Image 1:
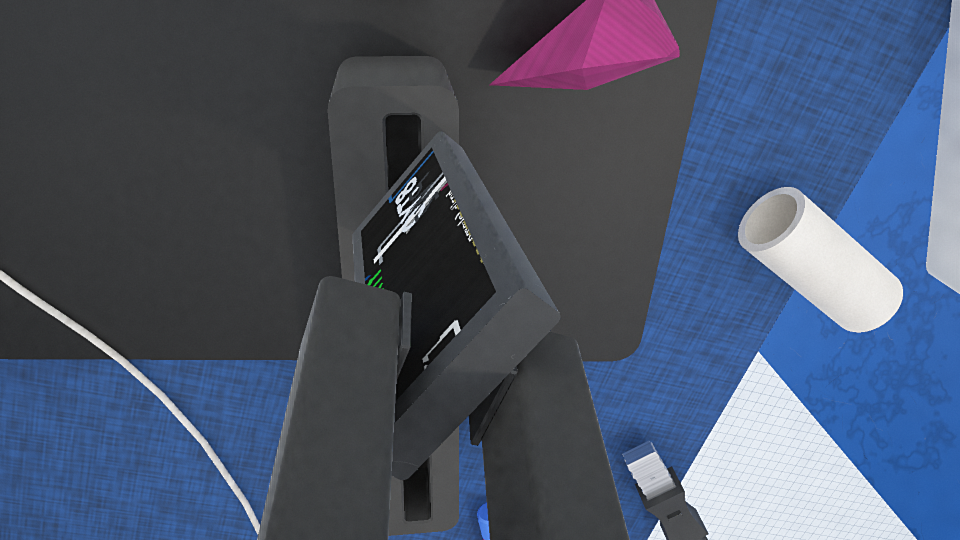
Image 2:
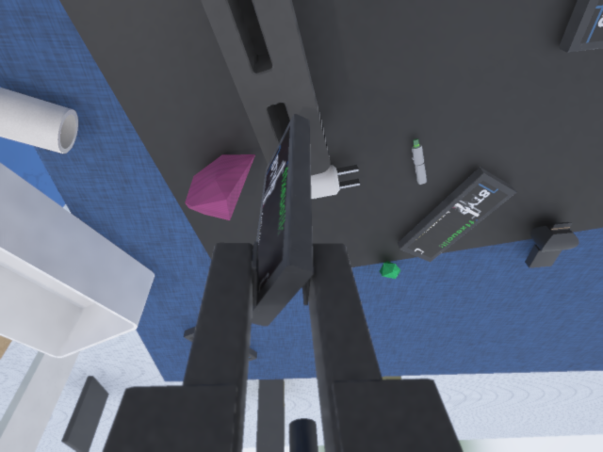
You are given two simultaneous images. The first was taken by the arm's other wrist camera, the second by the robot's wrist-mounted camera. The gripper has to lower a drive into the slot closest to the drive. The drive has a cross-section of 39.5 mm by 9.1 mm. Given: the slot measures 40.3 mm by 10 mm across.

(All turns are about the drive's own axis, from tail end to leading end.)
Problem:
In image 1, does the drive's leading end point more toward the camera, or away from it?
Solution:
away
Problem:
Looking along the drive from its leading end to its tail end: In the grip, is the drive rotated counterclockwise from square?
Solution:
yes
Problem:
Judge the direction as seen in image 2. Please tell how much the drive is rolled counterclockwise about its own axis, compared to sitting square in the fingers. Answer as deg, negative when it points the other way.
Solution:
-22
